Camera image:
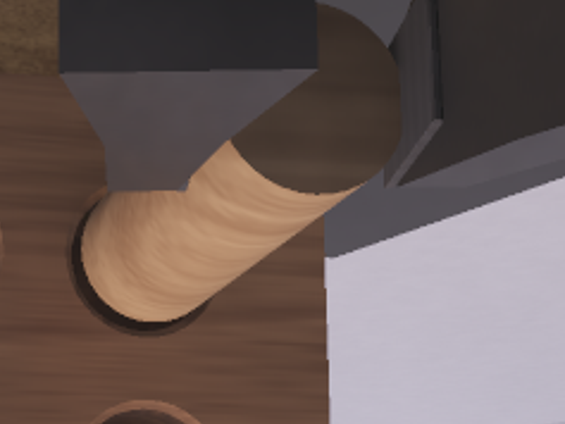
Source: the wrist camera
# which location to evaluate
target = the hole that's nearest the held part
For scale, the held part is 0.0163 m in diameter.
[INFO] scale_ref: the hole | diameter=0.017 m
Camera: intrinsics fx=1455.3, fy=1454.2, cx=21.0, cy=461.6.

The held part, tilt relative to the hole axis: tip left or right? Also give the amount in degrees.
Right, 3°
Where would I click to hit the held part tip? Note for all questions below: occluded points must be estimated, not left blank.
(151, 252)
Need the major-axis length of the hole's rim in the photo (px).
147 px
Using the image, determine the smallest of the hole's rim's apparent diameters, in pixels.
135 px
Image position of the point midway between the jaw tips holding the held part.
(282, 127)
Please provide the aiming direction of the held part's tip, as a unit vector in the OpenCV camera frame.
[-0.18, 0.12, 0.98]
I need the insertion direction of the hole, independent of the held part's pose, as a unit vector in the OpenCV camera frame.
[-0.23, 0.11, 0.97]
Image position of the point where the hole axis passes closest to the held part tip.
(151, 251)
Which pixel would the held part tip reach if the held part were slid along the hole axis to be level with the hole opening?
(144, 257)
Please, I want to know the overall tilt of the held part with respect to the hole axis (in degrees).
3°
